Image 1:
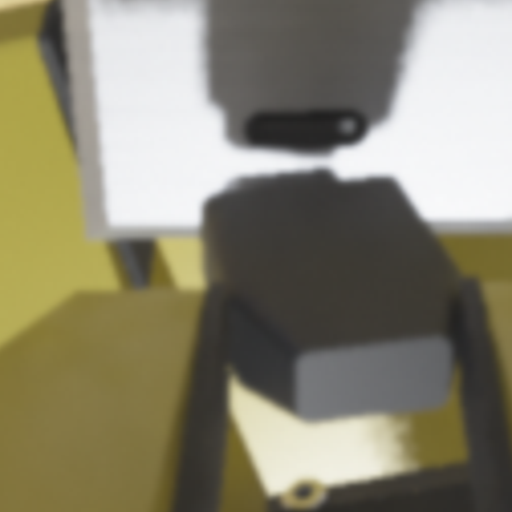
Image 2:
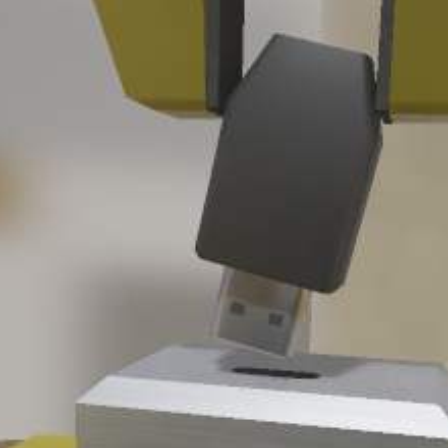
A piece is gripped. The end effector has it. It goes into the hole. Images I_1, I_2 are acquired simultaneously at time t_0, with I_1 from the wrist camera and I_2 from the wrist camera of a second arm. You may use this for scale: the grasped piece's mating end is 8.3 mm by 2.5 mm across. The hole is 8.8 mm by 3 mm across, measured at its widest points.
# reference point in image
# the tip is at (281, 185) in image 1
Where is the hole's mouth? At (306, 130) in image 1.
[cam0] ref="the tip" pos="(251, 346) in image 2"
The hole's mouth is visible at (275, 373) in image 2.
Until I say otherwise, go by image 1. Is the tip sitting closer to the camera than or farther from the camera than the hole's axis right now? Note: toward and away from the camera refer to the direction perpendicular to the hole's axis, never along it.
Farther

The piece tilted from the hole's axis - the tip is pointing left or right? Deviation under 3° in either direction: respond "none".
Left

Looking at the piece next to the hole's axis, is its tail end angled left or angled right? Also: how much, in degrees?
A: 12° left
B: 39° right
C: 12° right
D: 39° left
C
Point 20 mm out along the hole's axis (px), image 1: (302, 259)
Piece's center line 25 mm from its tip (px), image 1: (367, 368)
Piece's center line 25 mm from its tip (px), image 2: (320, 65)
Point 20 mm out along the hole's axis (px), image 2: (283, 158)
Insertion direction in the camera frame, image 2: [-0.04, 0.97, 0.22]
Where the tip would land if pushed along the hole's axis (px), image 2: (250, 377)
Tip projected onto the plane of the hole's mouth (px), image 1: (282, 168)

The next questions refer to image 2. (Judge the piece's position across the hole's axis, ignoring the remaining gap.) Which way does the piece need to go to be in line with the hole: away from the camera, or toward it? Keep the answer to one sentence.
It needs to go away from the camera.

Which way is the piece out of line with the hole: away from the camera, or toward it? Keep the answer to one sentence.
It is out of line toward the camera.
